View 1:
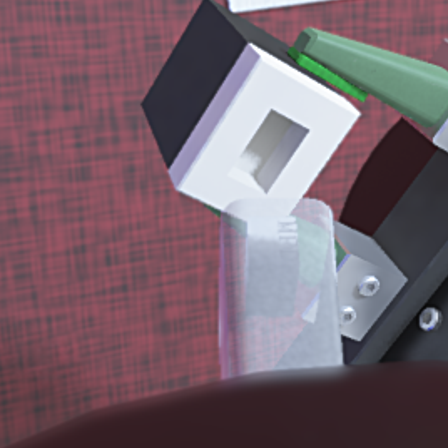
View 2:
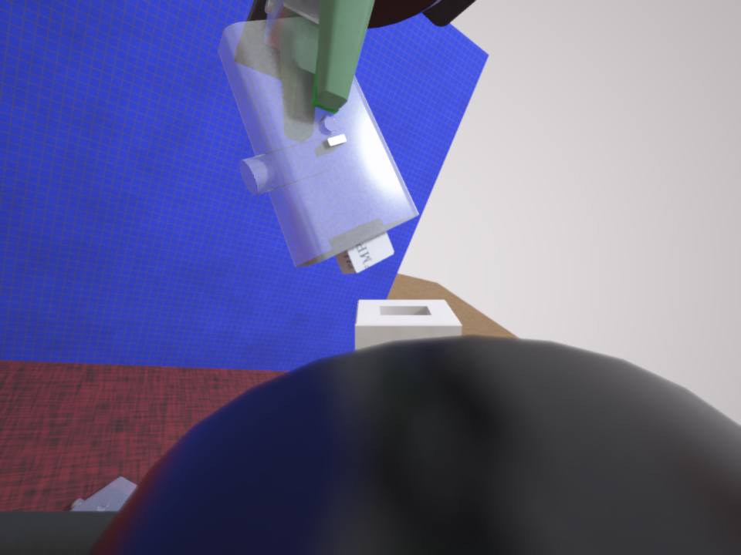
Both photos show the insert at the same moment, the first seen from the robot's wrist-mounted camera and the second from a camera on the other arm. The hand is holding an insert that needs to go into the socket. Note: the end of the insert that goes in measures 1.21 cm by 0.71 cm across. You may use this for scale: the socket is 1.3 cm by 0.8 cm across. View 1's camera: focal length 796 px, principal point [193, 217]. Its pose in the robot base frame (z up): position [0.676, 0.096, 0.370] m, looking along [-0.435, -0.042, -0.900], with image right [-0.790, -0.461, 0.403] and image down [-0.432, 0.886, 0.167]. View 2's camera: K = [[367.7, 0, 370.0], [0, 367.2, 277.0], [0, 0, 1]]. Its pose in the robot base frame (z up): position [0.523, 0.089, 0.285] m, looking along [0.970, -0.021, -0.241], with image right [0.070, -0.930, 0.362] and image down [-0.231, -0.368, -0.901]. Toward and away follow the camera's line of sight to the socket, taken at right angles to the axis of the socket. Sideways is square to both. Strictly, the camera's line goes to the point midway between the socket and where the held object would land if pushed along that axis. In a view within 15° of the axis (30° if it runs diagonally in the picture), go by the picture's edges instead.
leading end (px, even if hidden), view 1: [268, 242]
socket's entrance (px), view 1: [268, 152]
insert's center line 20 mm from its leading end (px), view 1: [275, 353]
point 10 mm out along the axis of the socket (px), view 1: [287, 179]
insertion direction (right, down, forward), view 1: [-0.20, -0.47, 0.86]
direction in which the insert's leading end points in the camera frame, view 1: [0.02, -0.73, 0.68]
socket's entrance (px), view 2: [404, 310]
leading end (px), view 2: [368, 264]
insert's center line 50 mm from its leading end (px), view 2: [284, 58]
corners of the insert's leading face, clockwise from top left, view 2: [344, 274], [378, 256], [393, 253], [357, 273]
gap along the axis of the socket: 12.8 mm
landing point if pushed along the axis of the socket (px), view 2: [368, 312]
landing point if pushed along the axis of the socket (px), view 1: [247, 203]
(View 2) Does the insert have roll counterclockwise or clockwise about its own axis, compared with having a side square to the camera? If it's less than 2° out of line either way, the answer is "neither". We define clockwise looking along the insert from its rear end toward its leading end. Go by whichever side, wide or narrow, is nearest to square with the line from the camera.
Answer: counterclockwise
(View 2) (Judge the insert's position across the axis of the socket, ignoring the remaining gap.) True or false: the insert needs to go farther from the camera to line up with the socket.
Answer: True
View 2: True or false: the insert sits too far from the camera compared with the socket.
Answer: False
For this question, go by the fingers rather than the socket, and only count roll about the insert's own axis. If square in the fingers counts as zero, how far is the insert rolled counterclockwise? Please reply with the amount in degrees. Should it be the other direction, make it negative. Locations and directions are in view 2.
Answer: 0.0
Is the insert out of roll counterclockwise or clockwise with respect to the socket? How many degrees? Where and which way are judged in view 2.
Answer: counterclockwise, 34.3°
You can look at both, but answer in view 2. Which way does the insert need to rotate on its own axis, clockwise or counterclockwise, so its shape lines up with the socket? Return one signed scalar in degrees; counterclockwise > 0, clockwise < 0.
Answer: -34.3
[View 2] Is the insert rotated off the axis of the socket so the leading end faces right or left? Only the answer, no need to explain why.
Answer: right
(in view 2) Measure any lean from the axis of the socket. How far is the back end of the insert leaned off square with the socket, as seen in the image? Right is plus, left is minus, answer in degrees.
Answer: -22.0°
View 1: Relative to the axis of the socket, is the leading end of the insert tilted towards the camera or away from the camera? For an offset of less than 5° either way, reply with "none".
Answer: towards
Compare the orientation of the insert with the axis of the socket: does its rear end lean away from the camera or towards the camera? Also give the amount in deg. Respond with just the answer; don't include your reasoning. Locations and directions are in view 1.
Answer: away, 9.7°
